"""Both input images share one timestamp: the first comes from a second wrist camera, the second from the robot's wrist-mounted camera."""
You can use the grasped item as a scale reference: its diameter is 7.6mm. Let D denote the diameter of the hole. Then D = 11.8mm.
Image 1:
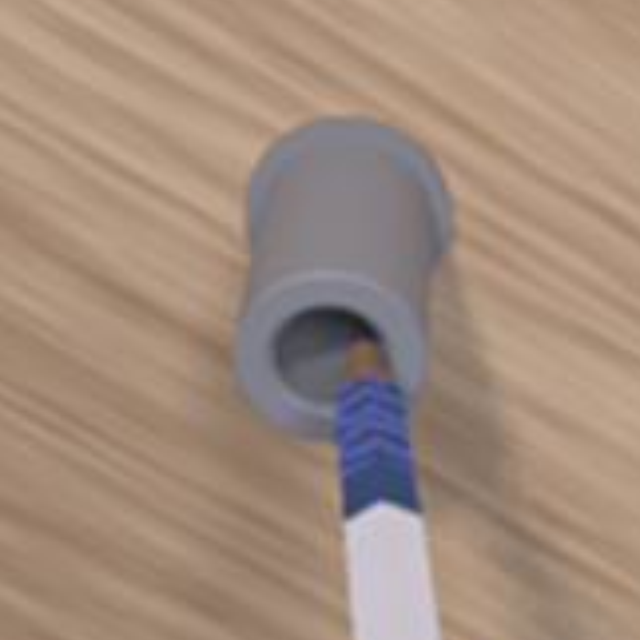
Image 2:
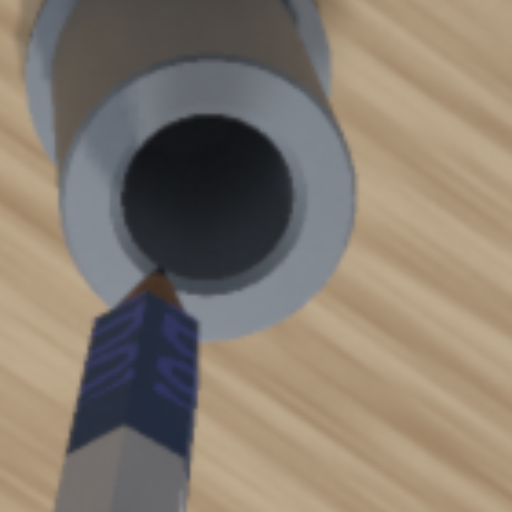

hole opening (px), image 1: (329, 361)
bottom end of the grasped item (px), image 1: (360, 333)
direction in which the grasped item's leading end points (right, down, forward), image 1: [-0.10, -0.49, 0.86]
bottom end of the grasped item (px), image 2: (158, 272)
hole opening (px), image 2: (208, 201)
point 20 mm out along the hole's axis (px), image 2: (231, 296)
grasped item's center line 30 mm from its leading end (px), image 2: (132, 440)
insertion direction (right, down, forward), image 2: [-0.01, -0.26, 0.97]
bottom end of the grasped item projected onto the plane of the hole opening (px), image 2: (157, 262)
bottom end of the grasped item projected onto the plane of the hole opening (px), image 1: (361, 323)
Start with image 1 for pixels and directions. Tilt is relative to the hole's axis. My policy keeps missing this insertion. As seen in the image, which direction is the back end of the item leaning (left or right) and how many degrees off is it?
Right, 6 degrees
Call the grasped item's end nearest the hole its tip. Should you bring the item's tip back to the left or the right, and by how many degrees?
The right, 6°
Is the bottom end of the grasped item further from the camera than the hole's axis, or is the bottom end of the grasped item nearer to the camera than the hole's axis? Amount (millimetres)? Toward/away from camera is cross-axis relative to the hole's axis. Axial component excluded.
nearer, 4.8 mm
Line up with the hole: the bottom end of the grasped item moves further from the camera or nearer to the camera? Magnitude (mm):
further, 4.8 mm
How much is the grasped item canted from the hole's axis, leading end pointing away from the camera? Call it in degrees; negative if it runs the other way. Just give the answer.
1
